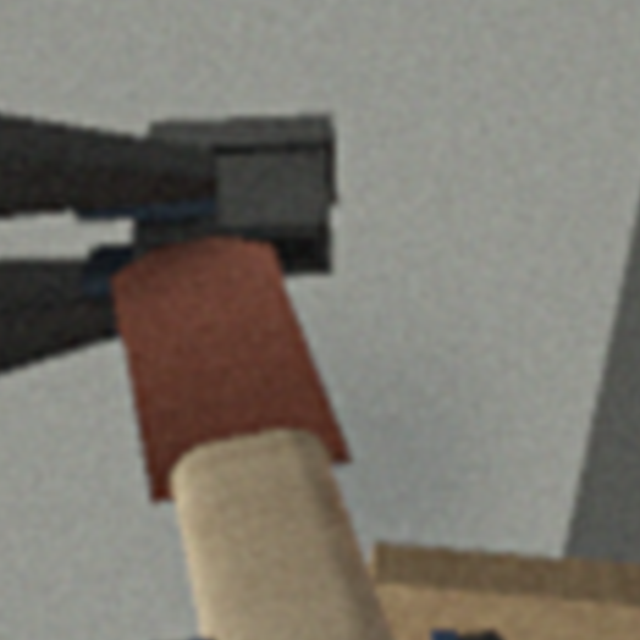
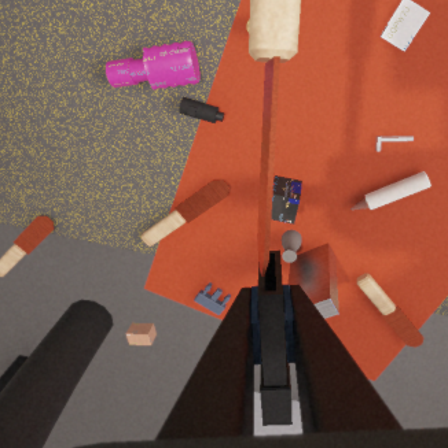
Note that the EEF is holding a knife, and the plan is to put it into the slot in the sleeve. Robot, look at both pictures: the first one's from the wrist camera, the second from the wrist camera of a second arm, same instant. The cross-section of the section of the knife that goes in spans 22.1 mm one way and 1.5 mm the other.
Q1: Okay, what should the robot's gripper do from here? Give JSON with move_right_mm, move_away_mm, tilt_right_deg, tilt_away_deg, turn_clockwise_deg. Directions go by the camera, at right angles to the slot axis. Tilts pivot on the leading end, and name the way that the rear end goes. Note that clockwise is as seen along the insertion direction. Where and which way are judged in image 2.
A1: {"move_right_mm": 2.9, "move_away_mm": 6.2, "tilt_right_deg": -6, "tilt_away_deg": -9, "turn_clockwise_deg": 6}
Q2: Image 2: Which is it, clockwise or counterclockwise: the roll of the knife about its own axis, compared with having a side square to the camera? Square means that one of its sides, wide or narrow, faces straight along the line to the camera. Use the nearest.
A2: Counterclockwise
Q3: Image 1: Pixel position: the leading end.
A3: (185, 244)
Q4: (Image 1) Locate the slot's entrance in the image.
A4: (232, 252)
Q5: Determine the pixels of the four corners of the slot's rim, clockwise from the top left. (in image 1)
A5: (145, 243), (317, 236), (318, 262), (148, 269)
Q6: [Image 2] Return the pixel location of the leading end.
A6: (261, 271)
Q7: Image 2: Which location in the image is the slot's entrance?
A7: (269, 270)
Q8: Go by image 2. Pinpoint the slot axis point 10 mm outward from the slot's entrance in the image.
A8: (268, 245)
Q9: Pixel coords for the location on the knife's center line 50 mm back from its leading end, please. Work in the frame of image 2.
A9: (269, 111)
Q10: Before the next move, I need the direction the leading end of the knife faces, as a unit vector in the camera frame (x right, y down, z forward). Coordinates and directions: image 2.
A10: [-0.04, 0.95, 0.31]
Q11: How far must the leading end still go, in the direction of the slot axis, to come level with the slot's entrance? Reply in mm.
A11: 3.8 mm
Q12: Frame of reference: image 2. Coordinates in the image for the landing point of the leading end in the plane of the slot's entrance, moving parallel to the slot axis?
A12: (262, 281)
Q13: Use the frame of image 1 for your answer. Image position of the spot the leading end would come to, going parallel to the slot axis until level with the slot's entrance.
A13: (187, 236)
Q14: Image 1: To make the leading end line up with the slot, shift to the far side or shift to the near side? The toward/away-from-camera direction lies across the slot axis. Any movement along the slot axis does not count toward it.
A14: Far side
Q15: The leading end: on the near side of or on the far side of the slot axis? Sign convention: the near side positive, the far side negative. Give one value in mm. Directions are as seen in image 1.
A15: +1.4
